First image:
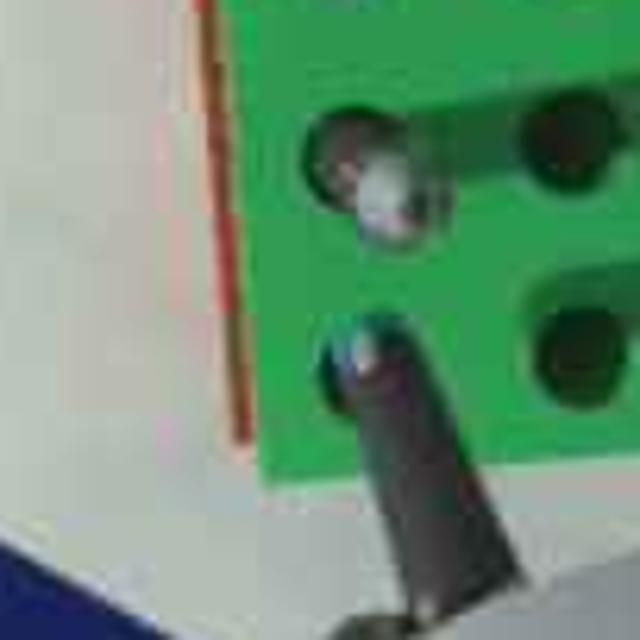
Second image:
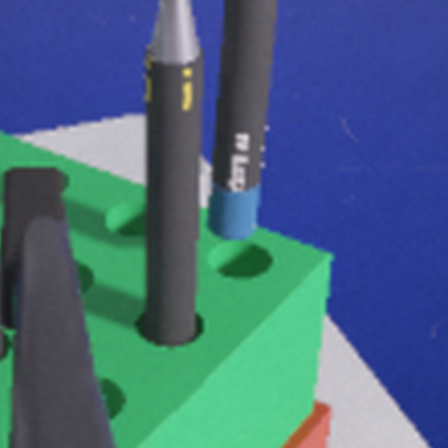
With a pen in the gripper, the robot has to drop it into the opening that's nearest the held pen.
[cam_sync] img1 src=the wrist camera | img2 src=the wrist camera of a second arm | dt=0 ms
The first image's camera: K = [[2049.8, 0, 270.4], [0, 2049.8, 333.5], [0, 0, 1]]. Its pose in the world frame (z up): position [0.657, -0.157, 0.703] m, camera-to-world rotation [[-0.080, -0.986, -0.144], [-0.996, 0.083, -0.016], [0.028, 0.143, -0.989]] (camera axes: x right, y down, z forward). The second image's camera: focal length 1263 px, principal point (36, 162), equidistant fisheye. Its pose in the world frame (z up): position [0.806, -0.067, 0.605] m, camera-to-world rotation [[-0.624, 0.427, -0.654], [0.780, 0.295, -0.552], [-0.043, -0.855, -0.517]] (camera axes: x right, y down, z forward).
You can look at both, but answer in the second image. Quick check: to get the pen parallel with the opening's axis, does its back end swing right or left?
Left

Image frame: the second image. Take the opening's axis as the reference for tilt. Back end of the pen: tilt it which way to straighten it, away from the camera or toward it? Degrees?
Toward the camera, 5°

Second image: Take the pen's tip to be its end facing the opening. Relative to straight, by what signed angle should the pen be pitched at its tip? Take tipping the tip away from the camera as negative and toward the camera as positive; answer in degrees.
-5°

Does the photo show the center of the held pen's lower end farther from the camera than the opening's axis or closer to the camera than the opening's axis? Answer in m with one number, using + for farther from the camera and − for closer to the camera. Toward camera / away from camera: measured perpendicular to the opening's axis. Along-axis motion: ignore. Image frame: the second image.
-0.004

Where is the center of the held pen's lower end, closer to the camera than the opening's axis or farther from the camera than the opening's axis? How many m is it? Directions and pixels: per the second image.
Closer, 0.004 m

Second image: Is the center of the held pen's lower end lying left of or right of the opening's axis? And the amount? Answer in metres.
Left, 0.002 m

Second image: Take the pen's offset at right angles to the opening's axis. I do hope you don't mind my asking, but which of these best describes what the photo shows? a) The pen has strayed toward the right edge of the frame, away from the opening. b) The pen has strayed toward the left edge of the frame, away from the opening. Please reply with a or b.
b

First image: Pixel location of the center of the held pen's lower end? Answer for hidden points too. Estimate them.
(375, 347)

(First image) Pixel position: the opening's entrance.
(372, 375)

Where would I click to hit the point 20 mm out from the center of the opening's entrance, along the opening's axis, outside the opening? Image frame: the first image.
(385, 403)

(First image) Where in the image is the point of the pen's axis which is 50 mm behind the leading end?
(420, 470)

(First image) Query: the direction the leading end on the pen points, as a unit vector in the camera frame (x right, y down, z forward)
[-0.04, -0.23, 0.97]

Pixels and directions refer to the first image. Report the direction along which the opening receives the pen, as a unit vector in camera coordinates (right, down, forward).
[-0.03, -0.14, 0.99]

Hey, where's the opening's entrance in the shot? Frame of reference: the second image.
(240, 259)

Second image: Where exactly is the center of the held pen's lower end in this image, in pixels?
(230, 231)

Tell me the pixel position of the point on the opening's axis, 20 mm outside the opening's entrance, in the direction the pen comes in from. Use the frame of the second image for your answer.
(244, 179)

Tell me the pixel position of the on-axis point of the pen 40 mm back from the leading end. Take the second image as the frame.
(246, 50)

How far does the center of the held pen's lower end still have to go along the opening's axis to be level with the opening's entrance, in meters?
0.010 m

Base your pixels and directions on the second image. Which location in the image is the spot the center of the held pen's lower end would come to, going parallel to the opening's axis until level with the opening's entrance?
(228, 271)

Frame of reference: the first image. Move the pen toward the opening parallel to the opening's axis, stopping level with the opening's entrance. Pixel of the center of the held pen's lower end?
(369, 335)
